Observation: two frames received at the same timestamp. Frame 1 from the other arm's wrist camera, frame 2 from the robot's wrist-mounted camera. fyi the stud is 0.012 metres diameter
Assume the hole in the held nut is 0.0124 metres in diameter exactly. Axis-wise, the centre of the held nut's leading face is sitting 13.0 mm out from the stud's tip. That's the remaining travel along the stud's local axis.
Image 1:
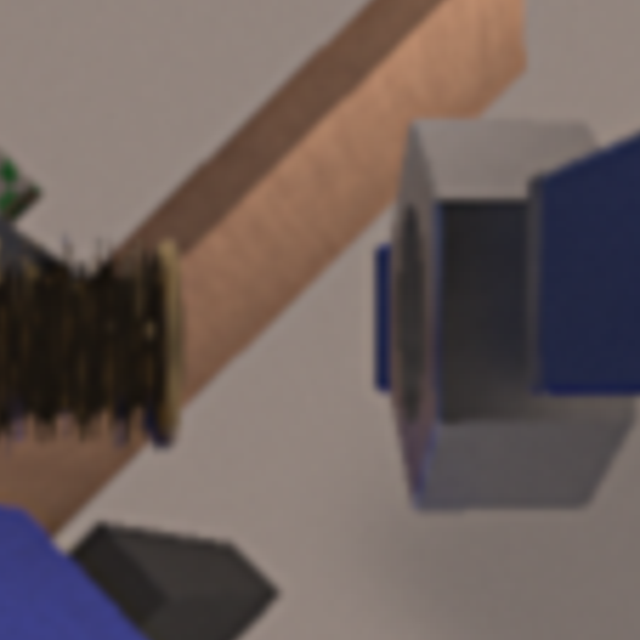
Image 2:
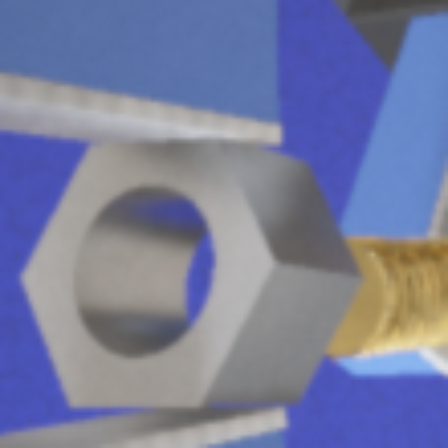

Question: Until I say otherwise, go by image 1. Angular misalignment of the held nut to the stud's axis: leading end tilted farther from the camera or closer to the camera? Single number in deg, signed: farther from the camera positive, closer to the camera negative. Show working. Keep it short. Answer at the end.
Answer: Leading end at [410, 315]
10 mm back along its center line: [582, 314]
If it were straight, that would be at [576, 316]
The difference has a component of 8.0 px closer to the camera
At about 6.43 px/mm, that's 8.0 / 6.43 = 1.2 mm
Its back end leans asin(1.2 / 10) = 7° that way, so its leading end points farther from the camera
Answer: 7

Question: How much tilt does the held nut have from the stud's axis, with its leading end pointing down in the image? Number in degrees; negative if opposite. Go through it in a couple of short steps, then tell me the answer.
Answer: Leading end at [410, 315]
10 mm back along its center line: [582, 314]
If it were straight, that would be at [576, 316]
The difference has a component of 1.4 px up in the image
At about 17.3 px/mm, that's 1.4 / 17.3 = 0.1 mm
Its back end leans asin(0.1 / 10) = 1° that way, so its leading end points down in the image
Answer: 1

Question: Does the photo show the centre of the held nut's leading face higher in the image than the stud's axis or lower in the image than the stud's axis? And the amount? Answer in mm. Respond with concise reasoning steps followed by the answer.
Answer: Leading end at [410, 315], stud at [174, 345]
Gap along the axis ≈ 13.0 mm
Pushed straight on, it lands at [176, 314]
Its miss has a component of 31.2 px up in the image
Scale that way ≈ 18.4 px/mm
Offset = 31.2 / 18.4 = 1.7 mm
Answer: Higher, 1.7 mm

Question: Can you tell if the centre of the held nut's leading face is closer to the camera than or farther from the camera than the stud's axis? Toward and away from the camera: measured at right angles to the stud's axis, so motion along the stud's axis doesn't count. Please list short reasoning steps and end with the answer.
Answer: Image 1: leading end at [410, 315], stud at [174, 345]
Image 2: leading end at [247, 285], stud at [335, 298]
Let g be the gap along the axis, d the offset away from image 1's camera, and s the offset downward in image 1
s ≈ -1.7 mm
In image 1 it looks 13.0 mm out along the axis: 1.0 g - 0.08 d = 13.0
In image 2 it looks -1.4 mm across the axis (down is positive): 1.0 d = -1.4
Solving: g = 12.9 mm, d = -1.4 mm
Answer: Closer
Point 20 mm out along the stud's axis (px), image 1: [519, 345]
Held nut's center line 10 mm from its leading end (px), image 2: [145, 270]
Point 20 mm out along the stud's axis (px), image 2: [160, 307]
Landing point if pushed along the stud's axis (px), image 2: [349, 281]

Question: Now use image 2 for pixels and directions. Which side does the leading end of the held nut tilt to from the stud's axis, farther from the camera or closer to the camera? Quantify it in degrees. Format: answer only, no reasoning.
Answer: 0°

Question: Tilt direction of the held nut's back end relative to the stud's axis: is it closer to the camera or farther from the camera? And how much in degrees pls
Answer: 0°
